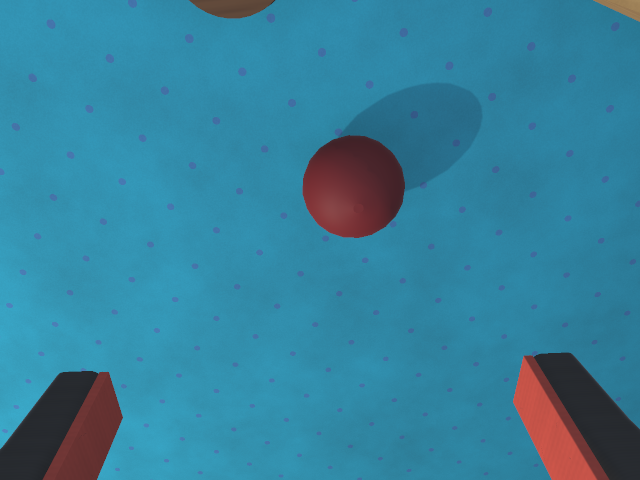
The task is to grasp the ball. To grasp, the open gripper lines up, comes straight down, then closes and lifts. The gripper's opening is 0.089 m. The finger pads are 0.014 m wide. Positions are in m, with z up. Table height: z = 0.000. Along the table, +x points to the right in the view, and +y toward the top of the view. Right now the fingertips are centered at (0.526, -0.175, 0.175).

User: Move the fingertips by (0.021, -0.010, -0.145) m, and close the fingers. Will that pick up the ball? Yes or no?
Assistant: Yes

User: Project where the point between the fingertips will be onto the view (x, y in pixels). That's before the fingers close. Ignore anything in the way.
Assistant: (352, 185)

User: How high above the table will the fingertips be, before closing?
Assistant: 0.030 m

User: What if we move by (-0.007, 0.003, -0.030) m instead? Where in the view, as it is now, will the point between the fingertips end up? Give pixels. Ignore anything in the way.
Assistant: (289, 297)

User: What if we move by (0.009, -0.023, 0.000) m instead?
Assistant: (356, 454)

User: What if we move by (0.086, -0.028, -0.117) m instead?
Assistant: (493, 241)

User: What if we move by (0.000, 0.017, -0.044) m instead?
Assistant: (314, 228)

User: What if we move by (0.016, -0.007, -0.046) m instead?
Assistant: (366, 295)

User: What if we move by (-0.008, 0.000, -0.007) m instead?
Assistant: (281, 365)
